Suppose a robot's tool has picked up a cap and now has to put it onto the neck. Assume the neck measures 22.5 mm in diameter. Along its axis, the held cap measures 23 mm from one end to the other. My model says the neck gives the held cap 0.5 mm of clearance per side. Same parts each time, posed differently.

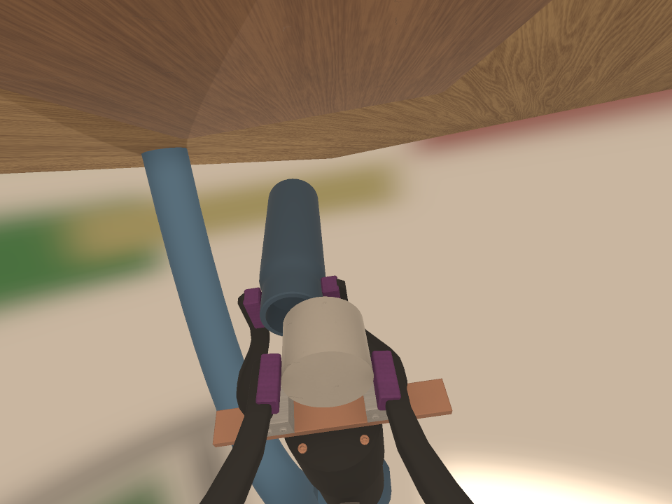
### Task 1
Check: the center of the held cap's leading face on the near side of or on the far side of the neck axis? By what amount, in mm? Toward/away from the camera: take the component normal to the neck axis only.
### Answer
3.3 mm to the far side
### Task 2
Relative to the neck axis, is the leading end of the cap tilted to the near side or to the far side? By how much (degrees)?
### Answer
0 degrees
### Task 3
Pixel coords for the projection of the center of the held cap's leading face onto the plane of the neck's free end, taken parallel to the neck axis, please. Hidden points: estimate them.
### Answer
(323, 321)
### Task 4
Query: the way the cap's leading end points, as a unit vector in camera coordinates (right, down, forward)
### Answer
[-0.06, -0.59, 0.80]
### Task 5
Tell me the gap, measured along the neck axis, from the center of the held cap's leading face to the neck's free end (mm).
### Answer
1.7

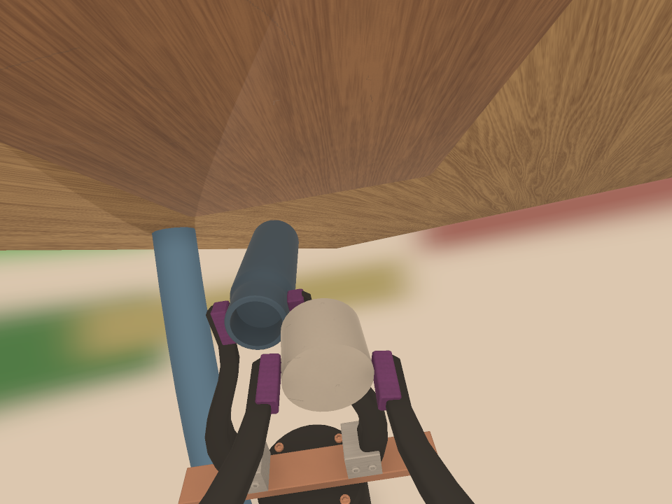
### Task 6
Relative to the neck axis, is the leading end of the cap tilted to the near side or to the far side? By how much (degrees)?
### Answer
6 degrees to the near side
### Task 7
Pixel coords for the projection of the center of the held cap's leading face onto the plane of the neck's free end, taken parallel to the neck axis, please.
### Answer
(320, 327)
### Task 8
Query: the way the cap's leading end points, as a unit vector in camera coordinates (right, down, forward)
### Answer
[-0.11, -0.47, 0.87]
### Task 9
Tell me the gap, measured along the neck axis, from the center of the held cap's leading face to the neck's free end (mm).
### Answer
2.0

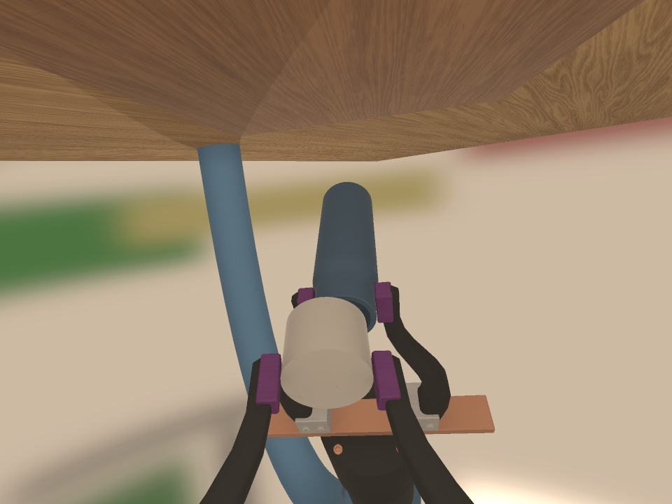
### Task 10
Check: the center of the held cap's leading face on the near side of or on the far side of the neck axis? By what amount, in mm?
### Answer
2.2 mm to the far side
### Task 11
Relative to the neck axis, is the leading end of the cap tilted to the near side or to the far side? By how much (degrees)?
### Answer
2 degrees to the far side
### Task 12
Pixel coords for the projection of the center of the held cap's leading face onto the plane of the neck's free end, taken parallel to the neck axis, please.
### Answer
(326, 322)
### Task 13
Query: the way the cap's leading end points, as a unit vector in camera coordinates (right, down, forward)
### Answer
[-0.01, -0.56, 0.83]
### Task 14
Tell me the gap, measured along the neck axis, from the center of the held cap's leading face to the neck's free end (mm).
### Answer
2.1

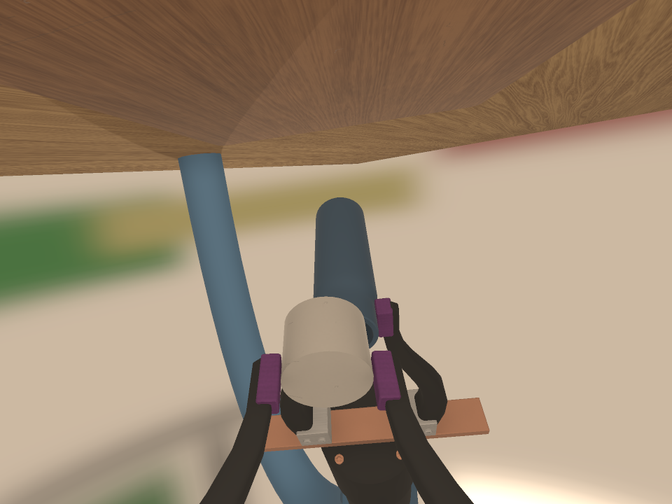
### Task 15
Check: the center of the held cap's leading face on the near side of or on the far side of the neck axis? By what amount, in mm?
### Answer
6.8 mm to the near side
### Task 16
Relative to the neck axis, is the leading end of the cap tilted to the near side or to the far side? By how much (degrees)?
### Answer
0 degrees
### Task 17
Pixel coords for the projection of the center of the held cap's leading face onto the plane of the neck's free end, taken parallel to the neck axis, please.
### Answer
(324, 324)
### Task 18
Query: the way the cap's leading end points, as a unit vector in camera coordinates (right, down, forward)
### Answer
[-0.04, -0.59, 0.81]
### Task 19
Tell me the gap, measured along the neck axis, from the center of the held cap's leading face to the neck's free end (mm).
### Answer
0.6

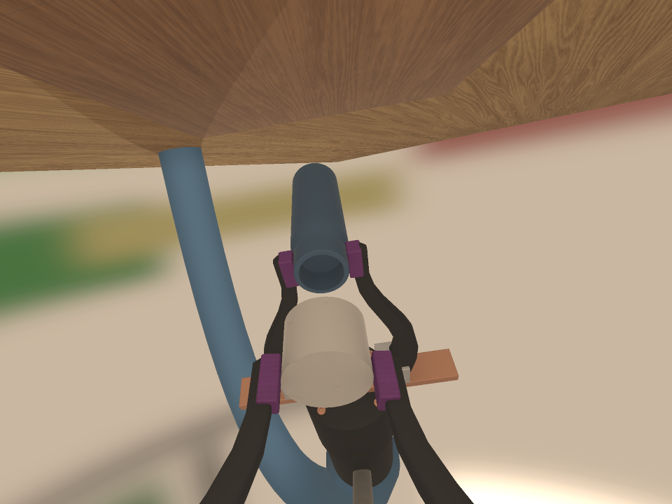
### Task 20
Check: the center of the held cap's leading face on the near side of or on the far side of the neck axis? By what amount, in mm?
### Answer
2.5 mm to the far side
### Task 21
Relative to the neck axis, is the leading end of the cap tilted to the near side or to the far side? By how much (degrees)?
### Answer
1 degree to the near side
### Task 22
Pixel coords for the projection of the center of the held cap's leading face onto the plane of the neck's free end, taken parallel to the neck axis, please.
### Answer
(321, 278)
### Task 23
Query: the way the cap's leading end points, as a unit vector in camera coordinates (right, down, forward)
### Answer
[-0.04, -0.59, 0.81]
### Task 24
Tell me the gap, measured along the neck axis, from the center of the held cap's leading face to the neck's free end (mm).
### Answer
25.9

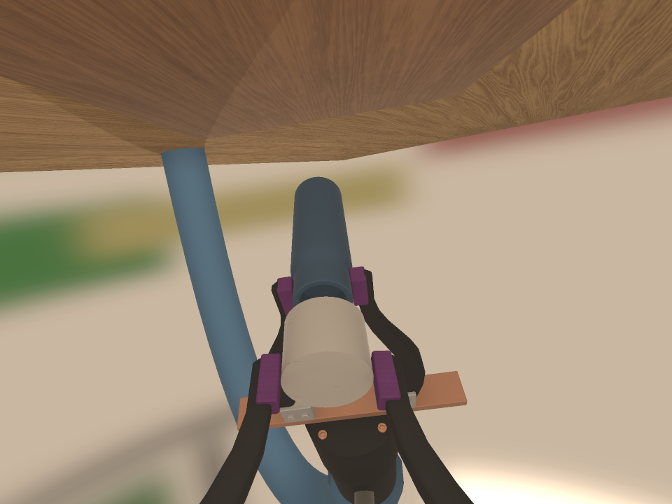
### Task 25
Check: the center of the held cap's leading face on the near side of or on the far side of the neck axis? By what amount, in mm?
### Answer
0.0 mm
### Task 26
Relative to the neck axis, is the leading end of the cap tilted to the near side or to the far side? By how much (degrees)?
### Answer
0 degrees
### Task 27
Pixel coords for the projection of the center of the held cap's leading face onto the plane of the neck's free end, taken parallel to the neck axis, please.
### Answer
(323, 303)
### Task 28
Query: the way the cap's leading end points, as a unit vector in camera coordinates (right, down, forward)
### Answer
[-0.04, -0.59, 0.81]
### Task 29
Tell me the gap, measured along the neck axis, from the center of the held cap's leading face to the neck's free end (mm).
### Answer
11.1

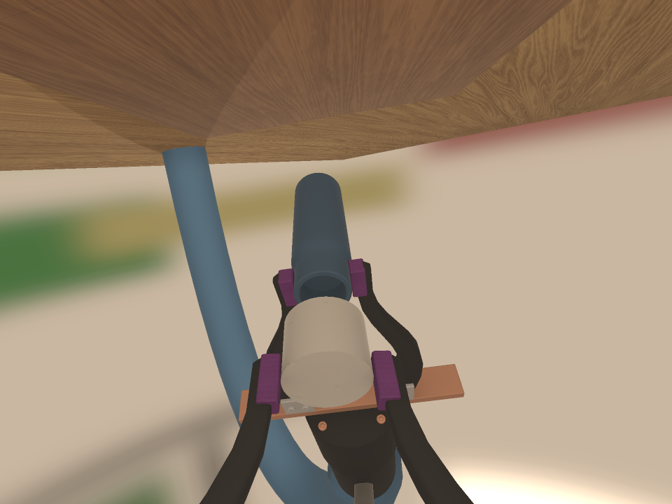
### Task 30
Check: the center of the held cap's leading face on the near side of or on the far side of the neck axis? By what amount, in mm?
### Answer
0.0 mm
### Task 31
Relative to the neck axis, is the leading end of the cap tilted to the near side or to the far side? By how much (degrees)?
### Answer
0 degrees
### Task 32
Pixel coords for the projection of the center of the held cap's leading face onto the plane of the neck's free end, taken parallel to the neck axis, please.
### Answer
(323, 293)
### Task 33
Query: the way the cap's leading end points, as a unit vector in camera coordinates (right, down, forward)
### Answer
[-0.04, -0.59, 0.81]
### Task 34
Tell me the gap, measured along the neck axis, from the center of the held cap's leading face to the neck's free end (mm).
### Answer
16.1

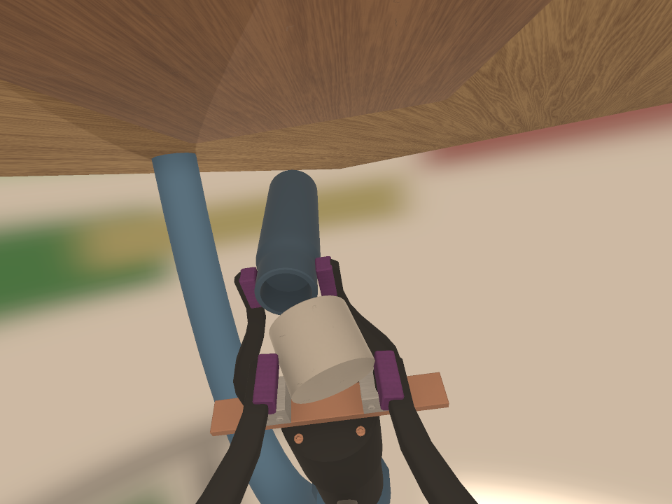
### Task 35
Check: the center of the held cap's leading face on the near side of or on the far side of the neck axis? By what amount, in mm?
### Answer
2.9 mm to the far side
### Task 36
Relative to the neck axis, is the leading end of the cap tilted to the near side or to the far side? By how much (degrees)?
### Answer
17 degrees to the near side
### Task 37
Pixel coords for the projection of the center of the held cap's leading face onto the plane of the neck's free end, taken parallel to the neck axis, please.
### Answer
(308, 300)
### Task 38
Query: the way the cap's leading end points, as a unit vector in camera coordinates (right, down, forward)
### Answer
[-0.39, -0.74, 0.55]
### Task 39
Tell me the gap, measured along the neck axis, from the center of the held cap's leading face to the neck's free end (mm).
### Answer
9.8
